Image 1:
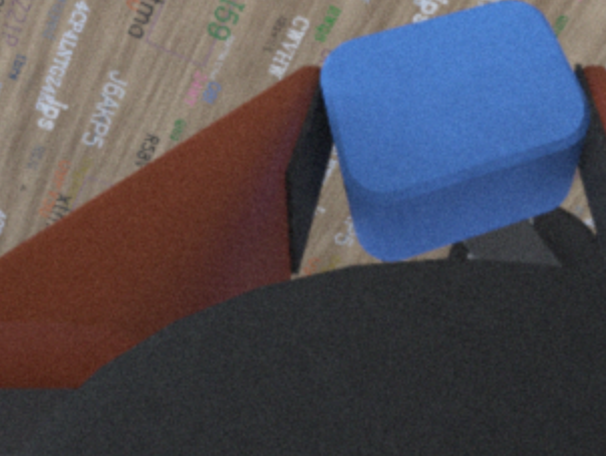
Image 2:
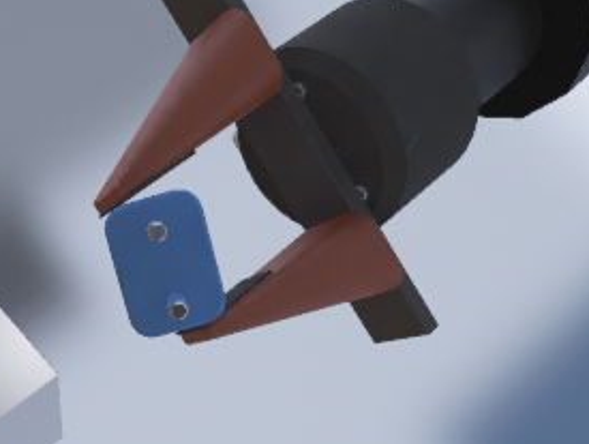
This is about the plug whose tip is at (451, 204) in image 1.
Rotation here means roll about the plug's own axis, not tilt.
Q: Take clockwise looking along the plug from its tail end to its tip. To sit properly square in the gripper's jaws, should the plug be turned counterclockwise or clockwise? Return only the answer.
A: clockwise
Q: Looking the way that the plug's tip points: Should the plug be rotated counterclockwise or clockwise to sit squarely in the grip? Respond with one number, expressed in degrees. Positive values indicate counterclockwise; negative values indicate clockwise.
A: -18
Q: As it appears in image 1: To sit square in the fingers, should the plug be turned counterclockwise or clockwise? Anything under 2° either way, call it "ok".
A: clockwise
